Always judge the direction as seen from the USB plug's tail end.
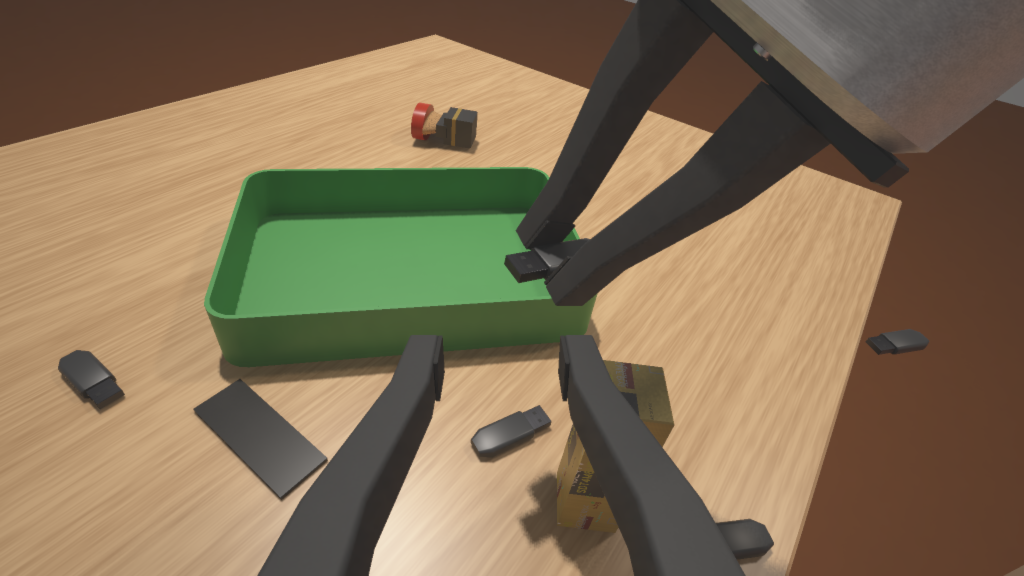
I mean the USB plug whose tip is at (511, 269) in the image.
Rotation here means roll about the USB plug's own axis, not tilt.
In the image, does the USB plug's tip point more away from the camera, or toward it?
Toward
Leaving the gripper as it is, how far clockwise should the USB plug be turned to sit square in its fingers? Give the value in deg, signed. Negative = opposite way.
-13
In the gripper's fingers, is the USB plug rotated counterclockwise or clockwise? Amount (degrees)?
Clockwise, 13°
